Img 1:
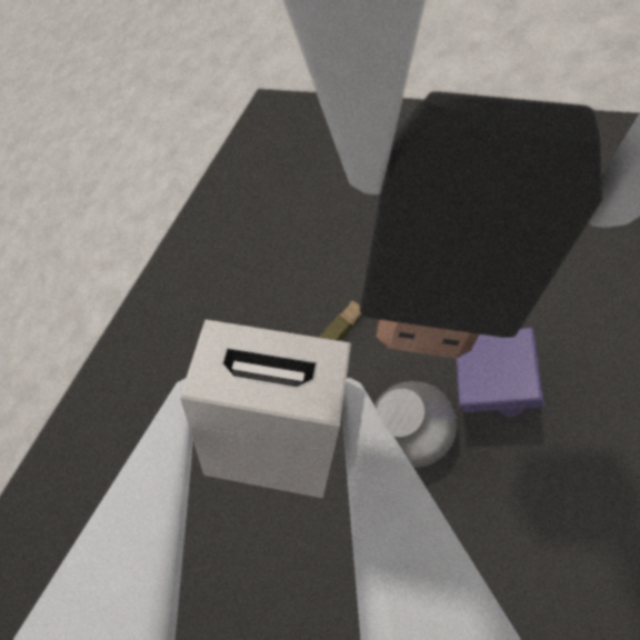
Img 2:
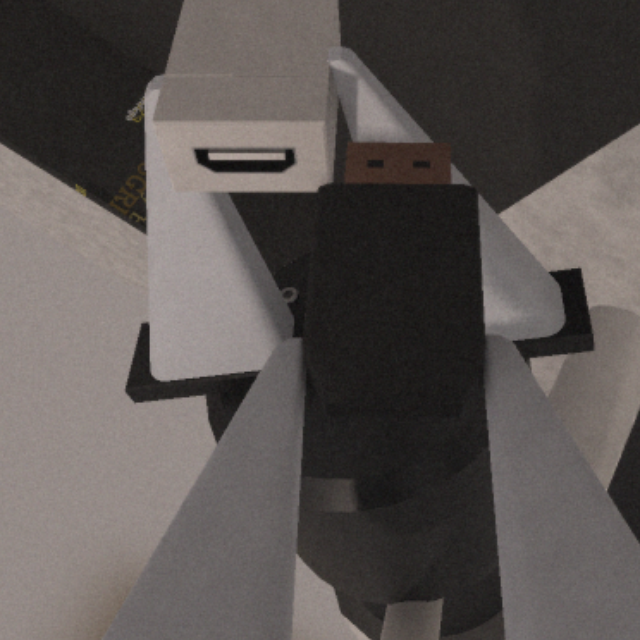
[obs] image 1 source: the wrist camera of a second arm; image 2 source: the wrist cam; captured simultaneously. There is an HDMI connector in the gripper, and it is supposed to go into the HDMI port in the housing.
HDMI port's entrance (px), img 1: (268, 368)
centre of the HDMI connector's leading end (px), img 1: (423, 341)
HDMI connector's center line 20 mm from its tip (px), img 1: (457, 252)
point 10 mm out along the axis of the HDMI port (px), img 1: (267, 332)
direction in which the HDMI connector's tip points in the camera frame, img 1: [0.02, 0.57, 0.82]
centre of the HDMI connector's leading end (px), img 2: (399, 152)
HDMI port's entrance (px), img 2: (246, 160)
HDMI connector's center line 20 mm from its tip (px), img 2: (396, 268)
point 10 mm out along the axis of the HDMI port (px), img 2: (238, 211)
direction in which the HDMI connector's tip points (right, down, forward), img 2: [0.00, -0.79, 0.61]
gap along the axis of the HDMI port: 5 mm
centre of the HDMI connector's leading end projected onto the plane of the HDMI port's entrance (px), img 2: (399, 129)
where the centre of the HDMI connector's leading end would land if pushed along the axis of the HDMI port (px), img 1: (416, 357)
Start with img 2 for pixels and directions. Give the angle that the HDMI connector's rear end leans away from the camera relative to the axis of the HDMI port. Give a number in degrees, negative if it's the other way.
1
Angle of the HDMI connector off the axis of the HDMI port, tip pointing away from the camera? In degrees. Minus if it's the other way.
-1
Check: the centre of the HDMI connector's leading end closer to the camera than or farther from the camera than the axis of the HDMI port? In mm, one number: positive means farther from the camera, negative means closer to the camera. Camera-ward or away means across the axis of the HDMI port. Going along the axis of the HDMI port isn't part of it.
-9
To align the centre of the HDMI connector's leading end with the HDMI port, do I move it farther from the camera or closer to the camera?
farther
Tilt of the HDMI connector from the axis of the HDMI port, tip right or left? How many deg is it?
1° right
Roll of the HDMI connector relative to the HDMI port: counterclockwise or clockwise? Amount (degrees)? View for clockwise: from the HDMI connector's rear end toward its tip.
0°
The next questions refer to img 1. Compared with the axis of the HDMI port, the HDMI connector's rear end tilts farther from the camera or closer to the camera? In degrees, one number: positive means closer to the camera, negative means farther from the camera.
1
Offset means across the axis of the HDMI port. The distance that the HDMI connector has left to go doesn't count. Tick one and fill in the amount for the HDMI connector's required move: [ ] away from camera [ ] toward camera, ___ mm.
Toward camera, 7 mm
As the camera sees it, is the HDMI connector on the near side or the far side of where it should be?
the far side
